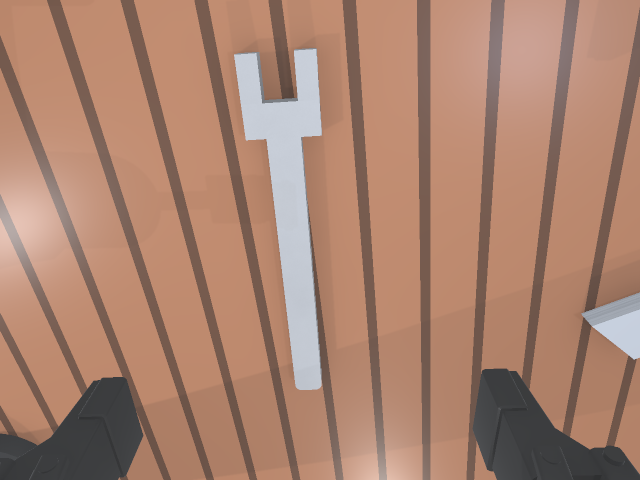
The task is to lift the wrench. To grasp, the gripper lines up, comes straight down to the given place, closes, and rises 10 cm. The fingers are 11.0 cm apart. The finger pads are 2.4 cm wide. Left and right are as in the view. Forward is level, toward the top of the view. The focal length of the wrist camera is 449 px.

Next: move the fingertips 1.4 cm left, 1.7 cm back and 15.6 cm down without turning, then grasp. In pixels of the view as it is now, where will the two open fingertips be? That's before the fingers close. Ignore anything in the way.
[208, 241] and [377, 236]

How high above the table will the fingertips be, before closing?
1.7 cm

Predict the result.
The fingers miss it, and close on air.

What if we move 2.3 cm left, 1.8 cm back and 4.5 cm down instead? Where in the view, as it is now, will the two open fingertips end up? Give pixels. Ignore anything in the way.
[129, 357] and [383, 351]

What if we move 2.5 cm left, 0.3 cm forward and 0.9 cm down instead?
[70, 379] and [394, 372]
